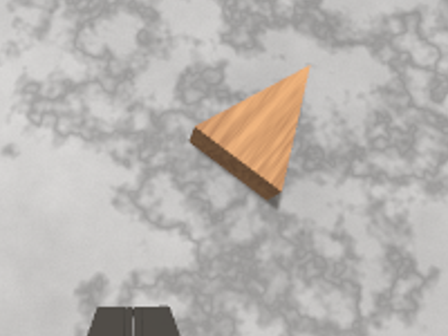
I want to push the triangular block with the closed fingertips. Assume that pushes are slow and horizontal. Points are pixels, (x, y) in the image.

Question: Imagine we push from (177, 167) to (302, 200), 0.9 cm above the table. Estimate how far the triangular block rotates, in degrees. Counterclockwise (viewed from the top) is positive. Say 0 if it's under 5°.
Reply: 21
